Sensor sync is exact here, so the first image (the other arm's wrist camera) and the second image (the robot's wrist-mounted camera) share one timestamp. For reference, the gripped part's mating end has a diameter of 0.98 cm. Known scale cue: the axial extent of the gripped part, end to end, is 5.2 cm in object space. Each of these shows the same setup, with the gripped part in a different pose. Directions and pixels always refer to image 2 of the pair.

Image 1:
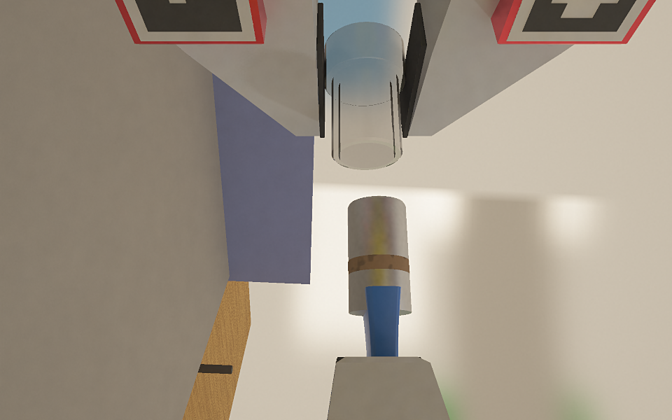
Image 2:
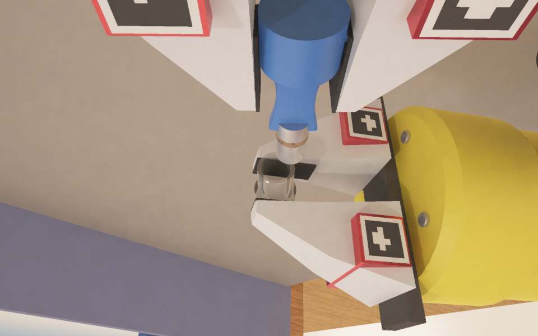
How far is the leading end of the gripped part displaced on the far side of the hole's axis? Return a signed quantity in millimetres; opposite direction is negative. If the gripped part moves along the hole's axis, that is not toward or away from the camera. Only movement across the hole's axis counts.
-0.8
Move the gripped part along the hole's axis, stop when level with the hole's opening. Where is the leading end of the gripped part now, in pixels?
[288, 170]

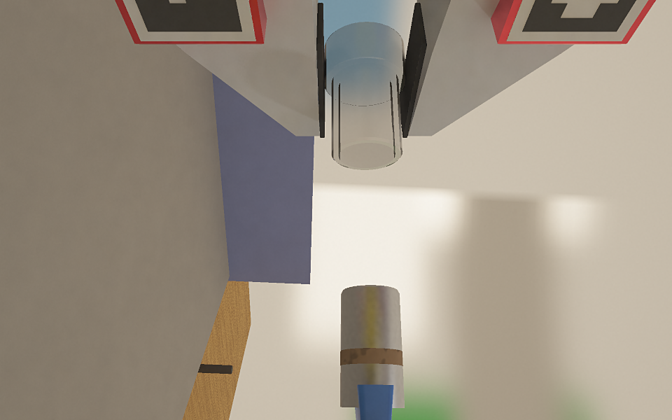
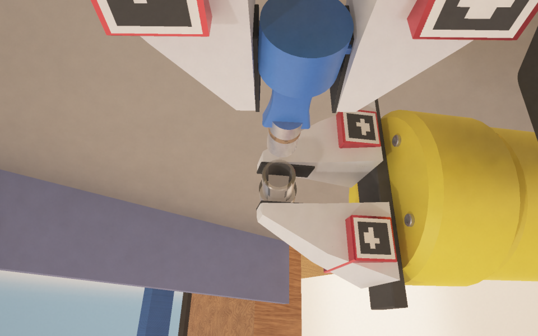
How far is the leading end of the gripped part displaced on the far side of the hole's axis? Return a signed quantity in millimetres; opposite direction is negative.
+0.1
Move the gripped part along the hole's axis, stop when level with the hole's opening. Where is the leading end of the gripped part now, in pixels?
[279, 174]

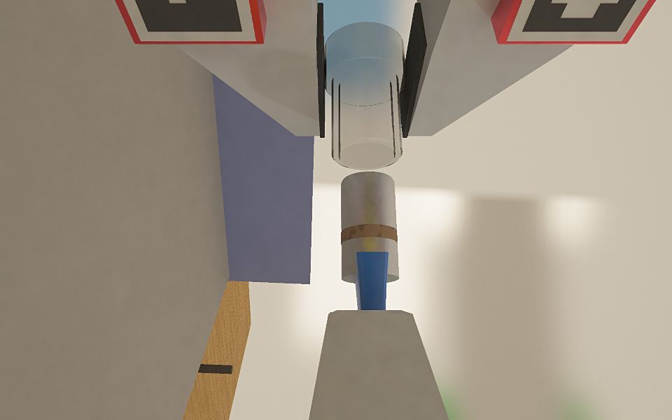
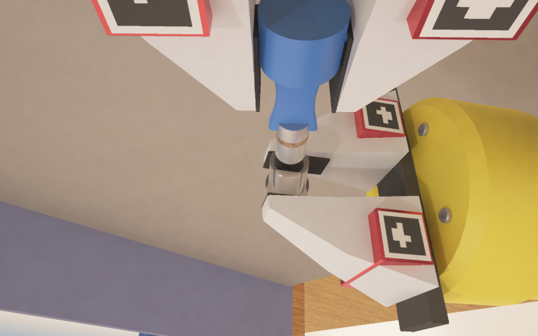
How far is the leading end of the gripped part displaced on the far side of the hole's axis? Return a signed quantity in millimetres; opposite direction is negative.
0.0
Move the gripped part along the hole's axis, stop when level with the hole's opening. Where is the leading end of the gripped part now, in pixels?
[289, 160]

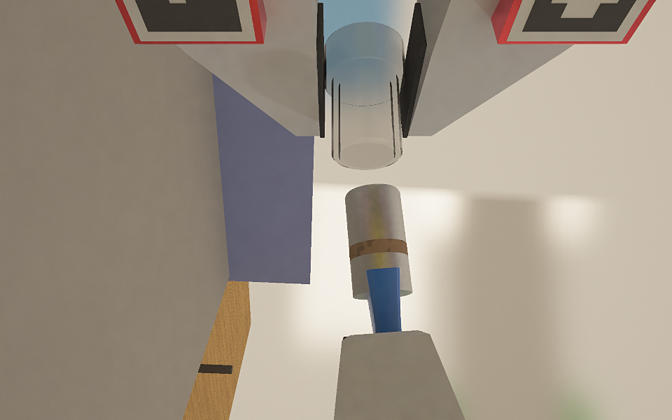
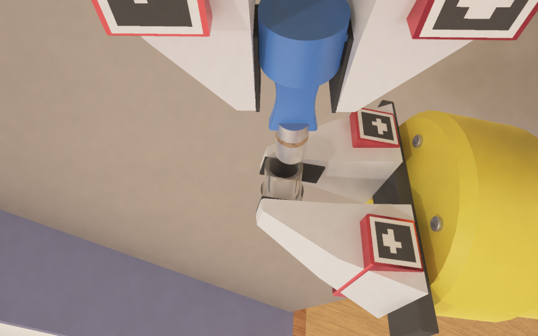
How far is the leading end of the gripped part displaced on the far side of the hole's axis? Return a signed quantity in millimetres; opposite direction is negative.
-0.5
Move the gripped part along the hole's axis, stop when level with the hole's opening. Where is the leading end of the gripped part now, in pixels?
[288, 166]

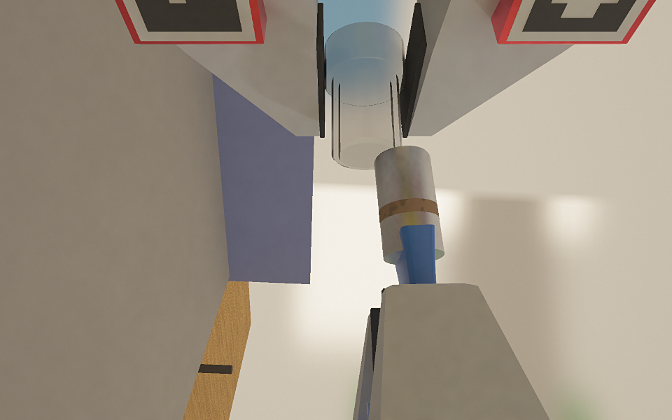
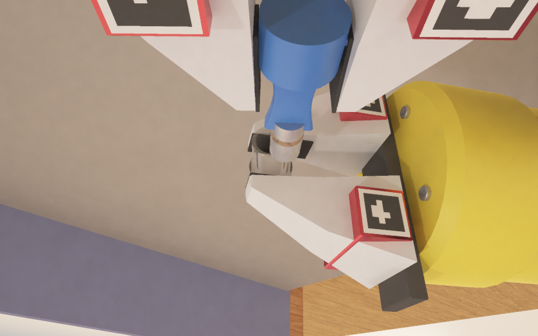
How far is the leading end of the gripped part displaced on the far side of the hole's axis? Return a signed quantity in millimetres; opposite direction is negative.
-5.6
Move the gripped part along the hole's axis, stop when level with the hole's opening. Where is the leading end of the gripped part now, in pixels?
[284, 154]
